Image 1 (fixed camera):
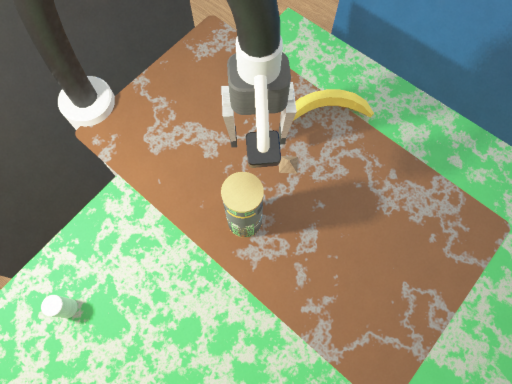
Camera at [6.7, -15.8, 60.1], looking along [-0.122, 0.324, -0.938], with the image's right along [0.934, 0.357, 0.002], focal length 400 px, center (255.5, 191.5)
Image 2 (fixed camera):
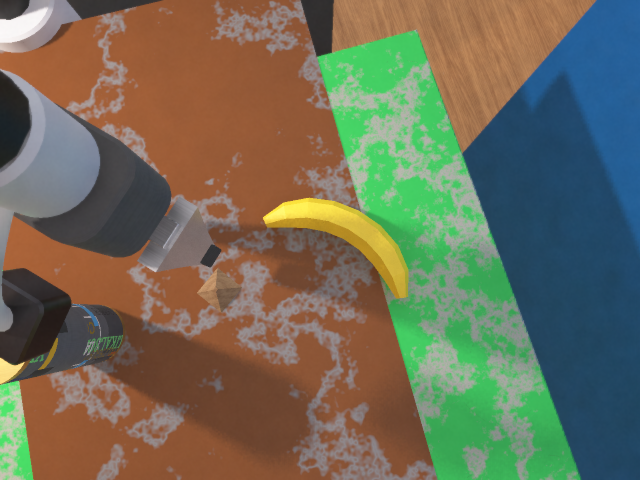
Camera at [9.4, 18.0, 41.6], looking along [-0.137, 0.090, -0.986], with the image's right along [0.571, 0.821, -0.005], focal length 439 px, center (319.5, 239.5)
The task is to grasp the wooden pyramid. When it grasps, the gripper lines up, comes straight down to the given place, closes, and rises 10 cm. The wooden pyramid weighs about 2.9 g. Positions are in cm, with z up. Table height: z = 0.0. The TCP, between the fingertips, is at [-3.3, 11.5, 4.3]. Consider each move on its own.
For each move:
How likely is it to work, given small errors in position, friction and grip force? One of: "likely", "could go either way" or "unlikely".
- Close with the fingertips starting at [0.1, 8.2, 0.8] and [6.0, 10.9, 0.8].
unlikely
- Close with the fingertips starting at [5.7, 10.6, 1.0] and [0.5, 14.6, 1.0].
unlikely
